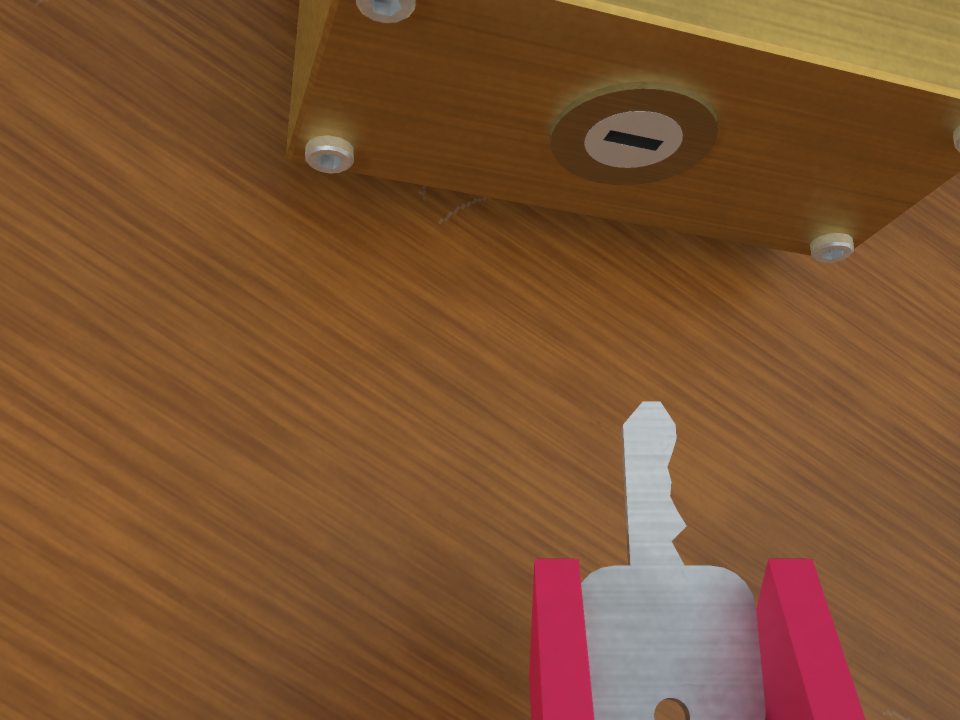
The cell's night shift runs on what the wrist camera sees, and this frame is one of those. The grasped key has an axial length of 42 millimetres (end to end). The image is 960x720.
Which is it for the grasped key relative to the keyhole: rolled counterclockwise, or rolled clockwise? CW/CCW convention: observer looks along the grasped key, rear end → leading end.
Counterclockwise
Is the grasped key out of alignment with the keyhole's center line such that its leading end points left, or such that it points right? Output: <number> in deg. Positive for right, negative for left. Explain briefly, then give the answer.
Leading end at [650, 404]
30 mm back along its center line: [665, 650]
If it were straight, that would be at [665, 649]
The difference has a component of 0.1 px right
At about 8.81 px/mm, that's 0.1 / 8.81 = 0.0 mm
Its rear end leans asin(0.0 / 30) = 0° that way
Answer: 0
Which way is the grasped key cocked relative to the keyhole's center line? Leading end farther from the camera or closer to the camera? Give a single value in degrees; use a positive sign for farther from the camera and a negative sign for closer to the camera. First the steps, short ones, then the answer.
If it were straight, the grasped key would be seen about 70° from end-on
It's seen about 71° from end-on
Its rear end leans 71 - 70 = 1° farther from the camera, so its leading end points closer to the camera
Answer: -1
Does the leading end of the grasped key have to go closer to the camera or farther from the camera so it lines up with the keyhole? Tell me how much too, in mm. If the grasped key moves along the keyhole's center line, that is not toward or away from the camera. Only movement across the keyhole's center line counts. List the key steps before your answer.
Leading end at [650, 404], keyhole at [633, 140]
Gap along the axis ≈ 37.9 mm
Pushed straight in, it lands at [634, 149]
Its miss has a component of 9.0 px farther from the camera
Scale that way ≈ 4.11 px/mm
Offset = 9.0 / 4.11 = 2.2 mm
Answer: 2.2 mm closer
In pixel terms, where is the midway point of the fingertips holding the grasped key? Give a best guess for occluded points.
[662, 612]
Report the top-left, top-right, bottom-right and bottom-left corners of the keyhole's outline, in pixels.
[610, 129], [664, 140], [655, 150], [602, 140]
